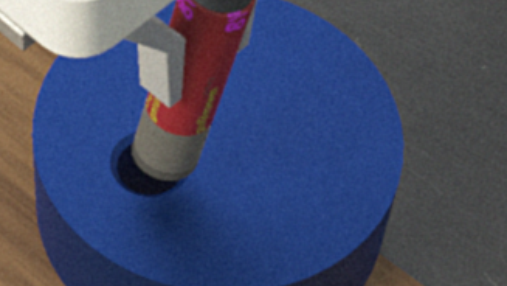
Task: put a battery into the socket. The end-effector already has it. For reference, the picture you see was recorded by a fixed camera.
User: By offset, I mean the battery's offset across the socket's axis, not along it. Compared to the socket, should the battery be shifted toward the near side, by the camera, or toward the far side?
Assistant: Toward the far side, 6.0 mm.
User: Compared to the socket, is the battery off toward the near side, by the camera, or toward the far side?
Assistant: Toward the near side, 6.0 mm.
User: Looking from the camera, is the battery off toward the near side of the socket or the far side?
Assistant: Near side
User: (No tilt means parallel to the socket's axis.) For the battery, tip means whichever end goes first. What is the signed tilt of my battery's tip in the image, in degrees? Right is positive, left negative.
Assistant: -10°
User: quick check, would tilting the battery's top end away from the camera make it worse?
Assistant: yes
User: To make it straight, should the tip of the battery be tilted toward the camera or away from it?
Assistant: The tip should be tilted 6° away from the camera.
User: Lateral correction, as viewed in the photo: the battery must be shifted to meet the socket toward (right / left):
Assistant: Left
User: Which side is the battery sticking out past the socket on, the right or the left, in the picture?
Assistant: right
